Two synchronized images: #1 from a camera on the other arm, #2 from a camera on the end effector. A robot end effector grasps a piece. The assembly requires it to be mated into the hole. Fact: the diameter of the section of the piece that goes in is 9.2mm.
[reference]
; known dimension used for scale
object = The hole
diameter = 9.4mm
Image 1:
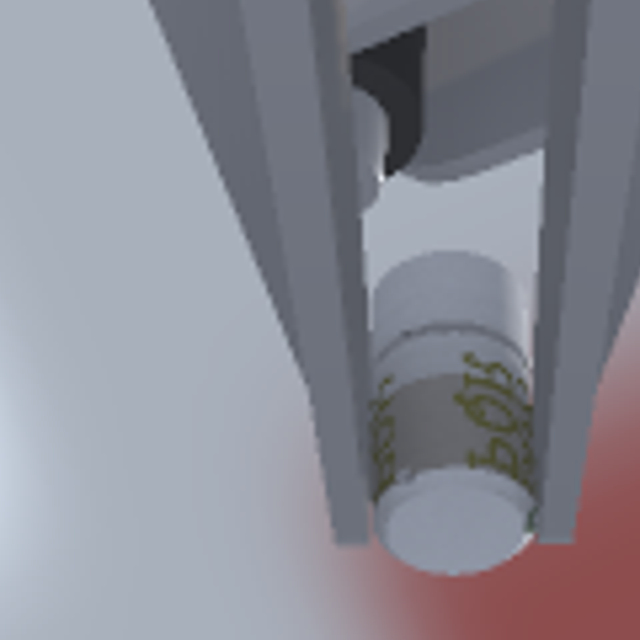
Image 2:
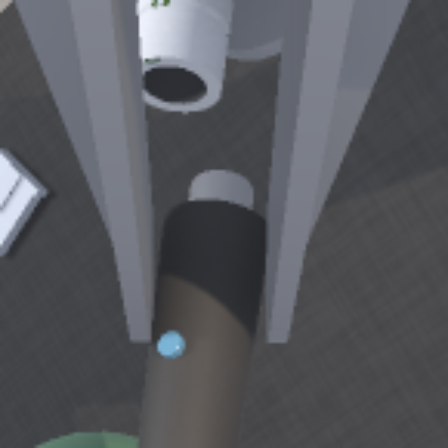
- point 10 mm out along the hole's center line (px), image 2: (164, 150)
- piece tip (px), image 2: (222, 187)
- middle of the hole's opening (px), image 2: (174, 85)
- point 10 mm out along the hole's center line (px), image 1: (445, 222)
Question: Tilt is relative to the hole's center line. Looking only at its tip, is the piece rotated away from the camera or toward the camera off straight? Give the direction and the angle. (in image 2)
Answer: Away from the camera, 5°
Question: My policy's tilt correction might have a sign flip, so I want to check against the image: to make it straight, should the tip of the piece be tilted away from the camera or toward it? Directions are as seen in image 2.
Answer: The tip should be tilted toward the camera.
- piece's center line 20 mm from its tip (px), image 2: (205, 312)
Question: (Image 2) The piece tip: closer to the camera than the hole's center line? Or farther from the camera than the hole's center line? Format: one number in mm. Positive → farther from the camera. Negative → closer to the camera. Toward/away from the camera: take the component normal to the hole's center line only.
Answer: 6.0
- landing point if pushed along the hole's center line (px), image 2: (231, 117)
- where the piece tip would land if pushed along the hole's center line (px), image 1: (330, 277)
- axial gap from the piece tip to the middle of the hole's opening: 11.1 mm
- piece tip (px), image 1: (330, 182)
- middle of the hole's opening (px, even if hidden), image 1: (448, 308)
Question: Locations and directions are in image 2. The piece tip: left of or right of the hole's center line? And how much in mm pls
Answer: 8.8 mm right
